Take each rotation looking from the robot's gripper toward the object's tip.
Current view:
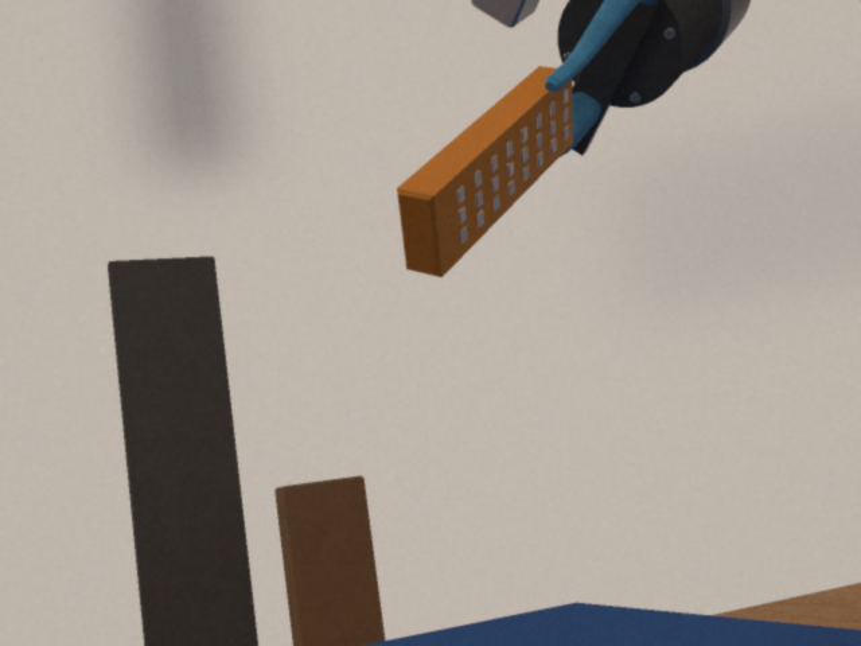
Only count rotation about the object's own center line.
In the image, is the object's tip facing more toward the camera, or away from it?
Toward
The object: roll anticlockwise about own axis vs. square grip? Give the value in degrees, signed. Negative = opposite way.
-25
